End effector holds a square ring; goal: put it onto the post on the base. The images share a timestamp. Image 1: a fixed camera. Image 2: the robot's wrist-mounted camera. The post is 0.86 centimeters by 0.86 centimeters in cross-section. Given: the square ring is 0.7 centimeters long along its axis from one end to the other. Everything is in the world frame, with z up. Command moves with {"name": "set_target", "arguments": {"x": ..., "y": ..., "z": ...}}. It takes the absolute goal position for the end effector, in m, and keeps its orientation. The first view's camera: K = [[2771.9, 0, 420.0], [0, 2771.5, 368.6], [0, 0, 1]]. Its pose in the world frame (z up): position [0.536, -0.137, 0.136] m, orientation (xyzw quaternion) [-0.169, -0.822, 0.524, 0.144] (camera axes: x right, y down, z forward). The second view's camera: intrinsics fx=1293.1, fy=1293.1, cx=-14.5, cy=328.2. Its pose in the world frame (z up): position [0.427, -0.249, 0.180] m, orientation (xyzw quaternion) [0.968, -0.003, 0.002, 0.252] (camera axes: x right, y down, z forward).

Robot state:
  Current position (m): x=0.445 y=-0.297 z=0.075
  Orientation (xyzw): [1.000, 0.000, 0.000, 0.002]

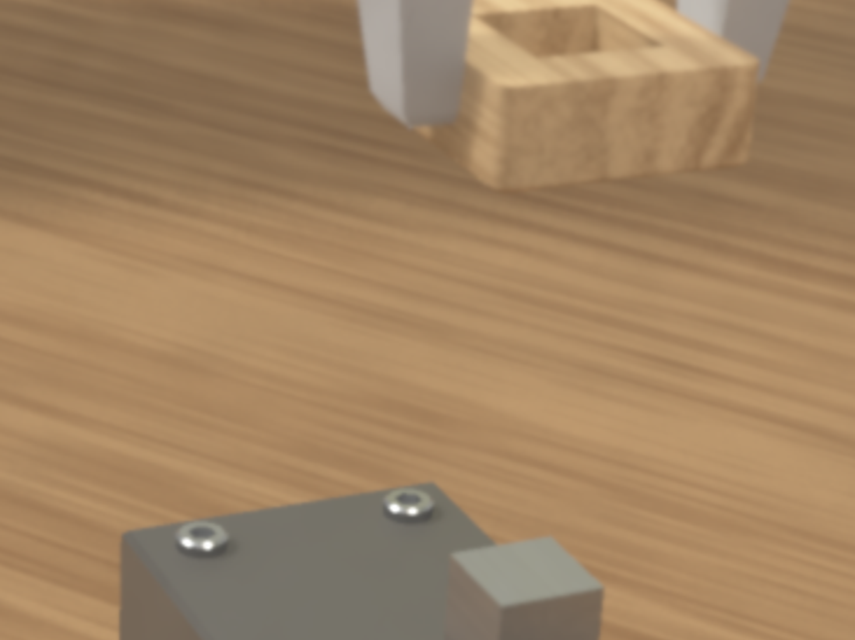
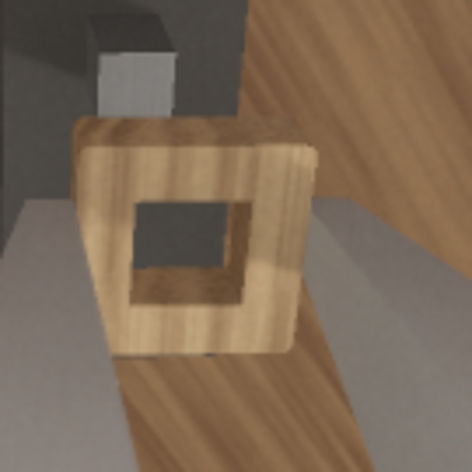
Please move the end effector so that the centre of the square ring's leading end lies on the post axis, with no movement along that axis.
{"name": "set_target", "arguments": {"x": 0.445, "y": -0.296, "z": 0.075}}
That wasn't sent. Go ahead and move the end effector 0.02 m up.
{"name": "set_target", "arguments": {"x": 0.445, "y": -0.297, "z": 0.095}}
